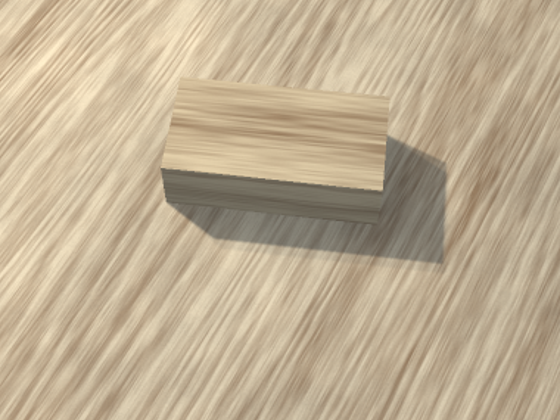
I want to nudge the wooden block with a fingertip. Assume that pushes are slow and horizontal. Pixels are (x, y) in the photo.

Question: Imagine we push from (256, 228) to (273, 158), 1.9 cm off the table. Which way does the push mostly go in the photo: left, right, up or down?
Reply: up

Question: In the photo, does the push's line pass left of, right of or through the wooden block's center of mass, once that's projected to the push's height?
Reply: Through it

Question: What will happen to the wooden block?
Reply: It slides along with almost no turn.
